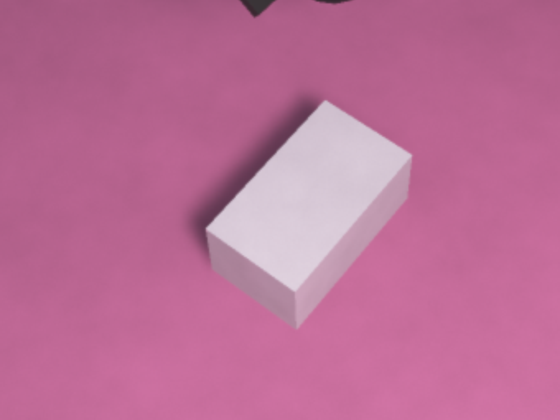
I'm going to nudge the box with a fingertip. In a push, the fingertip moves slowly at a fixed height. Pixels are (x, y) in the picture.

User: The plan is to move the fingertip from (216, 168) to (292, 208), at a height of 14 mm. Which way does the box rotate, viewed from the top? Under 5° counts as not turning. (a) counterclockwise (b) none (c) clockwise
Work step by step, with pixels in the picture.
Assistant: In the picture, it goes mostly right.
The center of mass is at (311, 212). Projected to the push's height, it's at (311, 218).
The push's line passes through the center of mass.
Pushing right, through the center of mass, slides it with almost no turn.
Answer: b
